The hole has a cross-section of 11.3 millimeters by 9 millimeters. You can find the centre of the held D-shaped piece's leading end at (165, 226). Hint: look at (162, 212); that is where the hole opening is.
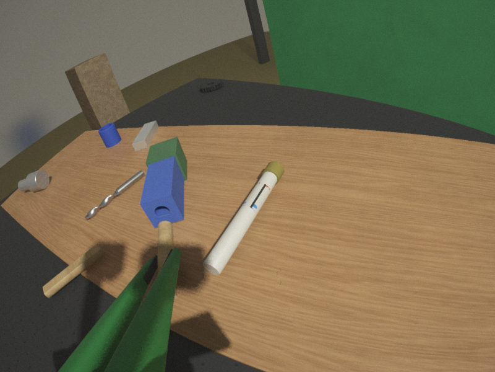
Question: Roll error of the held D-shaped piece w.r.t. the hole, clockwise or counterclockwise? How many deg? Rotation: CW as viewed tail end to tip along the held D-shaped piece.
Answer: 8° counterclockwise
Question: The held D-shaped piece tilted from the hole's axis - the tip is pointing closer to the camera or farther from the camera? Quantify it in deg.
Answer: 3° farther
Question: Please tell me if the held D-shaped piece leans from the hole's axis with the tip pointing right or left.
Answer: left
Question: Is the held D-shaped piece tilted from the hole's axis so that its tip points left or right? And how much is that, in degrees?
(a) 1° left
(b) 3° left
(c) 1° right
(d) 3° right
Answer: b
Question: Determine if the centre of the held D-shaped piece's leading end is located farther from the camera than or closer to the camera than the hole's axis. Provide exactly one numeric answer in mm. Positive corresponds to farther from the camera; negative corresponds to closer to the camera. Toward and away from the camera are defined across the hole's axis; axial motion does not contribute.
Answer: 7
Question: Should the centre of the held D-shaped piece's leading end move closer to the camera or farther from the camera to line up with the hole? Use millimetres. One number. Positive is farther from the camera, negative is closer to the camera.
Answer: -7
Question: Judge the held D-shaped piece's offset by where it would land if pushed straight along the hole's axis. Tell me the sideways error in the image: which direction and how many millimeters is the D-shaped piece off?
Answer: Right, 3 mm
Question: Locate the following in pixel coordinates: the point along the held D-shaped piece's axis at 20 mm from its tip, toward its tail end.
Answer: (165, 246)
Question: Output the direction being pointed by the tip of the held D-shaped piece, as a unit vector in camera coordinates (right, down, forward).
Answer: [-0.23, -0.54, 0.81]
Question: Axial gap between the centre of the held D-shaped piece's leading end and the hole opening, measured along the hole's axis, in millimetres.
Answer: 8 mm
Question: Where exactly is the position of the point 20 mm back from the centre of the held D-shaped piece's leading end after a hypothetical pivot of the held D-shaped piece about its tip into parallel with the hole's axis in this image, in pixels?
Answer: (164, 247)
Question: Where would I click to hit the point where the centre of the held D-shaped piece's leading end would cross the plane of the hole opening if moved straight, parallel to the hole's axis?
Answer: (165, 219)
